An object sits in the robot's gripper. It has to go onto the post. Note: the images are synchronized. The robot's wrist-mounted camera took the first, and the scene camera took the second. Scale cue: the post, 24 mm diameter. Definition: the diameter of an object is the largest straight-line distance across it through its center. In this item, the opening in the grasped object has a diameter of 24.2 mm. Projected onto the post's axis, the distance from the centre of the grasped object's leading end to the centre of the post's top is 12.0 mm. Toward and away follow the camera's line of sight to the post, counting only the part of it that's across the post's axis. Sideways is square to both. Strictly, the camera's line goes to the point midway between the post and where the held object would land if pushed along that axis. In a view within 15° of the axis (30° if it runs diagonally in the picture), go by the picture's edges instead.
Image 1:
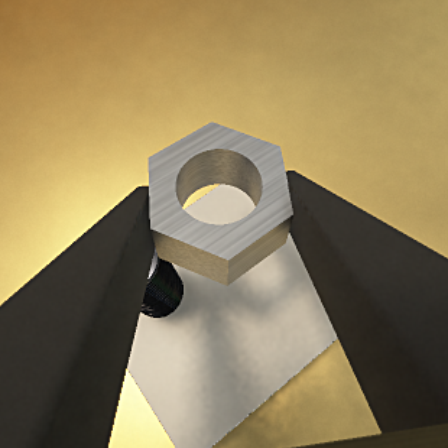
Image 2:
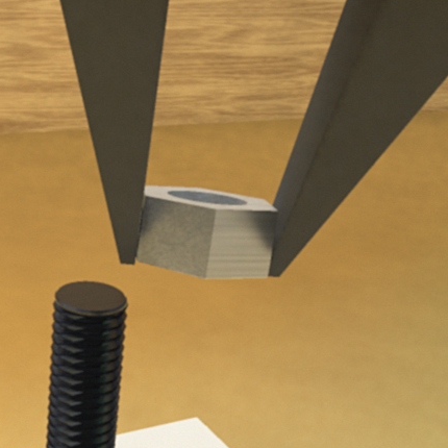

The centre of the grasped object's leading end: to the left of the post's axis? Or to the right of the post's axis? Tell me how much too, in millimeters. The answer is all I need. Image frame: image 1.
right, 32.2 mm
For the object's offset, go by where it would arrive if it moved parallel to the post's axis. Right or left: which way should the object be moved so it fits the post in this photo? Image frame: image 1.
left
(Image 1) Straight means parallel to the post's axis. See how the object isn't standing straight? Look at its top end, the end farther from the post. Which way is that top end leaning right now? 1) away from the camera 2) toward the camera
1
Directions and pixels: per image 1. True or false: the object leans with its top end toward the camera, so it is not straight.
False
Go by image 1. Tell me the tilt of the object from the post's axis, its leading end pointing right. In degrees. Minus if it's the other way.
-6.1
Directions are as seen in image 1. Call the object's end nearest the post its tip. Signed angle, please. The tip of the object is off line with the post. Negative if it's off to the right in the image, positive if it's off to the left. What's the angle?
6.1°
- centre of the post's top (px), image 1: [123, 257]
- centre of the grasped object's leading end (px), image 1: [219, 217]
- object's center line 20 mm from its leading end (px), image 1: [219, 185]
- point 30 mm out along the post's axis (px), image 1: [100, 234]
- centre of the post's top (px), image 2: [90, 295]
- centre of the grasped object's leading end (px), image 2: [197, 261]
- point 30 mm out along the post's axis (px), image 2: [97, 205]
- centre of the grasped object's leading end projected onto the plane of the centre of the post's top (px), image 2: [193, 296]
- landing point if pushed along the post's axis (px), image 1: [220, 227]
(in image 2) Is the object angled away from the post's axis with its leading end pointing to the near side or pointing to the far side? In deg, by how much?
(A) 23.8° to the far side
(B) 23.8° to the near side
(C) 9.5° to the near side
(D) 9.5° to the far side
C
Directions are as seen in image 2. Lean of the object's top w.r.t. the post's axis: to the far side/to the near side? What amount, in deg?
far side, 9.5°
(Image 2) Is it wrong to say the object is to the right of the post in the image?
No
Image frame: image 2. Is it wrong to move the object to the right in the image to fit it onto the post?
Yes
